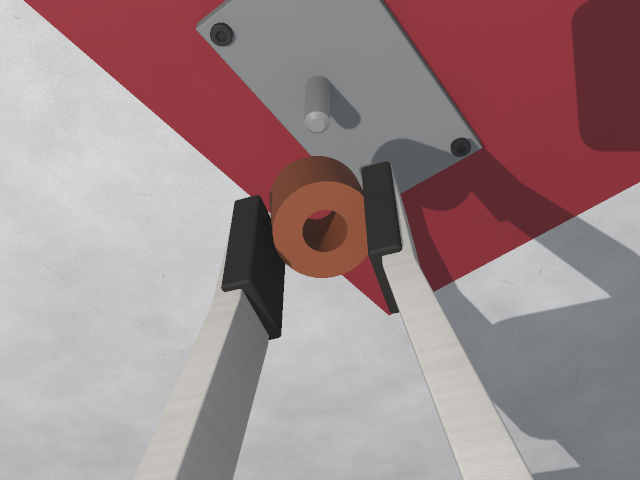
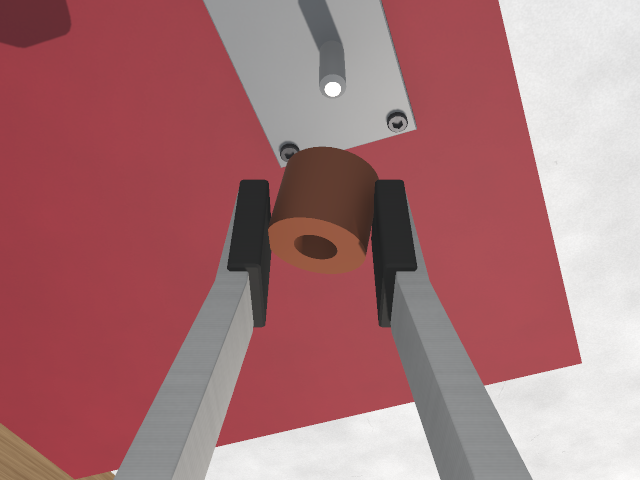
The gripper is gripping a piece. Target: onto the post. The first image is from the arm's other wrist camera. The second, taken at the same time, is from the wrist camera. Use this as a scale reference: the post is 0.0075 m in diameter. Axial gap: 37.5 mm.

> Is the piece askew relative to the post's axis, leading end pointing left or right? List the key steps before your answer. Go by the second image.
Leading end at (332, 177)
10 mm back along its center line: (324, 212)
If it were straight, that would be at (333, 204)
The difference has a component of 9.3 px left
At about 4.46 px/mm, that's 9.3 / 4.46 = 2.1 mm
Its back end leans asin(2.1 / 10) = 12° that way, so its leading end points right
Answer: right
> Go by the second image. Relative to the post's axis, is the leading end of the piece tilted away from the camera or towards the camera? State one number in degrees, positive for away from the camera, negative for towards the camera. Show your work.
Leading end at (332, 177)
10 mm back along its center line: (324, 212)
If it were straight, that would be at (333, 204)
The difference has a component of 9.1 px away from the camera
At about 3.46 px/mm, that's 9.1 / 3.46 = 2.6 mm
Its back end leans asin(2.6 / 10) = 15° that way, so its leading end points towards the camera
Answer: -15
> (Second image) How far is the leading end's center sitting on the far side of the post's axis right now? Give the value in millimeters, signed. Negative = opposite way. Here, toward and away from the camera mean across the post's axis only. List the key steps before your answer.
The second image: leading end at (332, 177), post at (332, 89)
The first image: leading end at (315, 200), post at (316, 125)
Let g be the gap along the axis, d the offset away from the second image's camera, and s the offset to the right in the second image
s ≈ -0.7 mm
In the second image it looks 20.2 mm out along the axis: 0.48 g + 0.88 d = 20.2
In the first image it looks 17.8 mm out along the axis: 0.53 g - 0.8 d + 0.3 s = 17.8
Solving: g = 37.6 mm, d = 2.4 mm
Answer: 2.4
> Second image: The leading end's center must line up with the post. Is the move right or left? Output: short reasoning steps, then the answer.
Leading end at (332, 177), post at (332, 89)
Gap along the axis ≈ 37.5 mm
Pushed straight on, it lands at (330, 96)
Its miss has a component of 2.5 px left
Scale that way ≈ 3.63 px/mm
Offset = 2.5 / 3.63 = 0.7 mm
Answer: right
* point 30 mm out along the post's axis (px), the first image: (316, 189)
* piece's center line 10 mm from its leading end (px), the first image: (320, 215)
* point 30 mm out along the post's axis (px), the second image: (334, 151)
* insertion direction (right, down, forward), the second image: [0.00, -0.67, 0.75]
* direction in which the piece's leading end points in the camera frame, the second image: [0.20, -0.83, 0.52]
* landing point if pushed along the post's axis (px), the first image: (316, 118)
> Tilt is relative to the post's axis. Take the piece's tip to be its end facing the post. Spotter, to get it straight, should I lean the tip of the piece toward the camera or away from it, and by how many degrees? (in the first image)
Toward the camera, 19°
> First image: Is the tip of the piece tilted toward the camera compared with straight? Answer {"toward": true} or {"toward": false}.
{"toward": false}
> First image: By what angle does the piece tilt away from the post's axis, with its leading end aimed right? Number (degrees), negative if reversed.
-6
